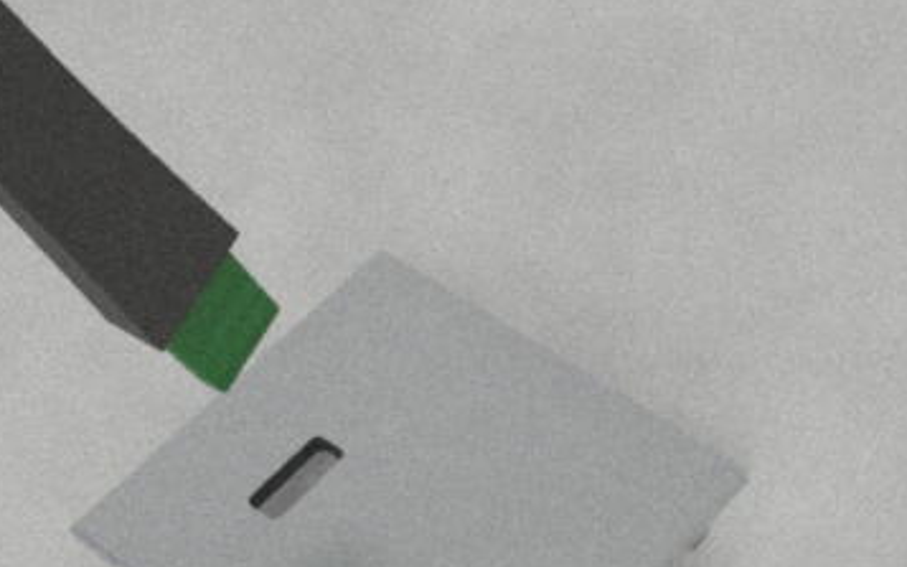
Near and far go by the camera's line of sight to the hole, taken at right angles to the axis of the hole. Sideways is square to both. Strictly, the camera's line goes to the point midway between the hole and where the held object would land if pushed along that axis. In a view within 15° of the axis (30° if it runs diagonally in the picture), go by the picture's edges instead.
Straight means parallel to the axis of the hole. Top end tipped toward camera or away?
toward

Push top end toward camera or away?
away

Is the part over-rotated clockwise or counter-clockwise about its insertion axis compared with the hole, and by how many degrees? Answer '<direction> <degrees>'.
counter-clockwise 3.9

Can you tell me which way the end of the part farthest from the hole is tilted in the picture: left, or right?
Left

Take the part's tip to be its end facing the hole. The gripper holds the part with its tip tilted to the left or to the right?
The tip is tilted to the right.
